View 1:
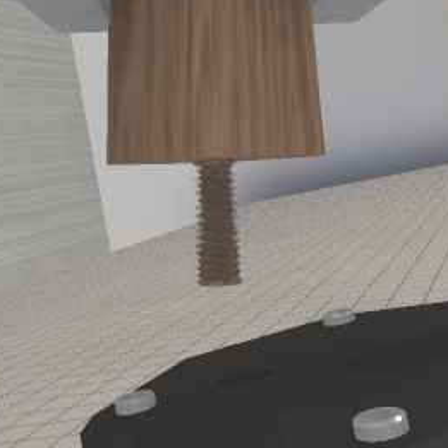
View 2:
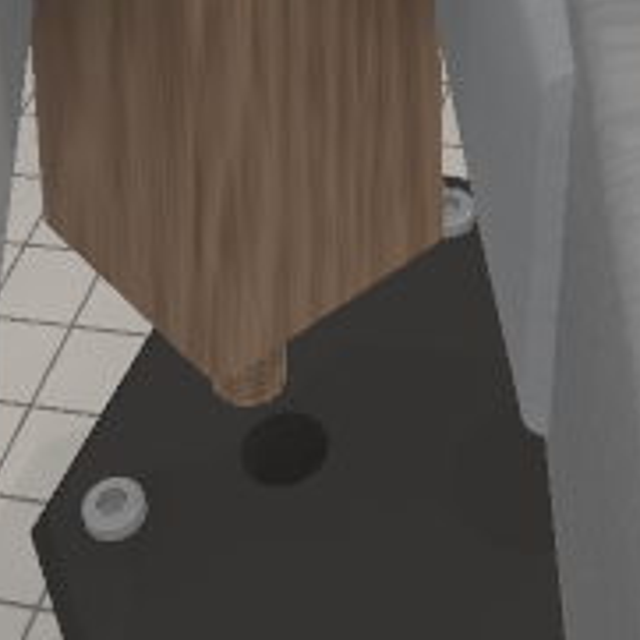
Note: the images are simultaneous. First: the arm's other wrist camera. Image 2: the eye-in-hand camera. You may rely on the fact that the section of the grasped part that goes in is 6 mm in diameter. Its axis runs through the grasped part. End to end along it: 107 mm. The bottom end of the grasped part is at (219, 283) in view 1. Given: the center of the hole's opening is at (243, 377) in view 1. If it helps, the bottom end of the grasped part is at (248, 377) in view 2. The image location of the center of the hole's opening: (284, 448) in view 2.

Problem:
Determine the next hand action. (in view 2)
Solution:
Swing the grasped part's back end 9° to the left, pivoting on its tip. Shift the grasped part 0.001 m to the right and 0.004 m further from the camera. Then push it straight in.
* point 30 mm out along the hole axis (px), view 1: (197, 152)
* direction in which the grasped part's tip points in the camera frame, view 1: [0.04, 0.98, -0.17]
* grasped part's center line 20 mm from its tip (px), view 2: (239, 178)
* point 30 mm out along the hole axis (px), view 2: (209, 177)
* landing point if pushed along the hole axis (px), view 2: (279, 487)
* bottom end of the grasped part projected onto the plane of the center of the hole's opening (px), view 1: (240, 385)
